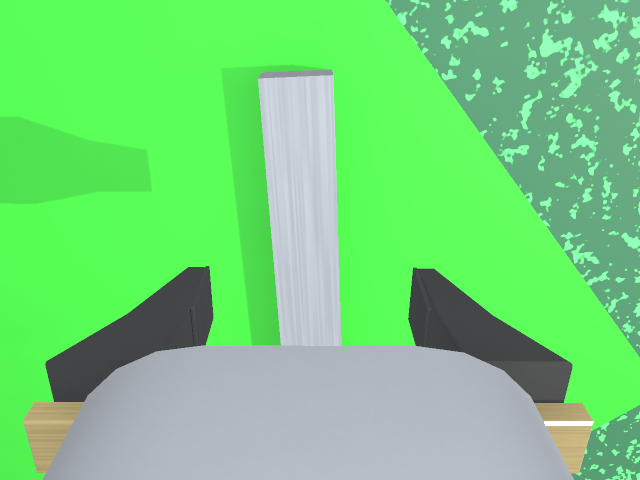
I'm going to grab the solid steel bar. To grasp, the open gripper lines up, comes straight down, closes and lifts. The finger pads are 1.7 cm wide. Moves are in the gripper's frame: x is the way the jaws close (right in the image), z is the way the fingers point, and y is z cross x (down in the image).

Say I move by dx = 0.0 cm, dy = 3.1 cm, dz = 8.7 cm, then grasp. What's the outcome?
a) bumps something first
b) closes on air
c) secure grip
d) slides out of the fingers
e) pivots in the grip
c

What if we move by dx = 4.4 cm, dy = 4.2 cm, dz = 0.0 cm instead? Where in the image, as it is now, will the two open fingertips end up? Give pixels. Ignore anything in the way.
(359, 407) and (536, 407)

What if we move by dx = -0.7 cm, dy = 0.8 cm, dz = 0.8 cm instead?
(195, 302) and (381, 303)
